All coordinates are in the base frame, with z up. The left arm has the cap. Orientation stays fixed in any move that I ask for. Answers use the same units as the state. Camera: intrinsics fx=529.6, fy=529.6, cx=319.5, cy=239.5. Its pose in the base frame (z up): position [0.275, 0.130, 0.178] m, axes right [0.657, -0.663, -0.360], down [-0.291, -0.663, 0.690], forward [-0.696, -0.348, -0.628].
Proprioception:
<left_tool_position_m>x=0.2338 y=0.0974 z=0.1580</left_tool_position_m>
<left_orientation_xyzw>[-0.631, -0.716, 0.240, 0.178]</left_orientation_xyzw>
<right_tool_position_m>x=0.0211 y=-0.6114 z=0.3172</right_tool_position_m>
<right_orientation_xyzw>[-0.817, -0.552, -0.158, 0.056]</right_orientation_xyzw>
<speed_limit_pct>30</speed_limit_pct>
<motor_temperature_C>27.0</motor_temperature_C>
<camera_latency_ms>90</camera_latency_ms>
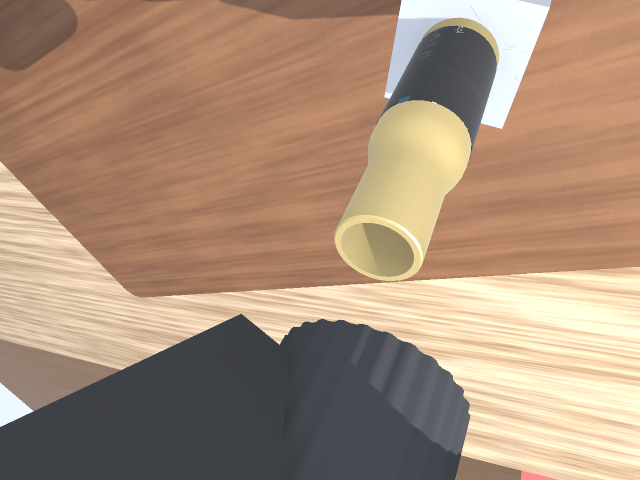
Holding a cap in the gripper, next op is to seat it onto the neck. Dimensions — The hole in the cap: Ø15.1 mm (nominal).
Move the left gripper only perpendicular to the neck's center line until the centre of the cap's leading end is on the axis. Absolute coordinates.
x=0.2238 y=0.0962 z=0.1580
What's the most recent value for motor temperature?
27.0 C
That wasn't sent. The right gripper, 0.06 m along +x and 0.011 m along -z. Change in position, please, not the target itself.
x=0.0600 y=0.0000 z=-0.0110
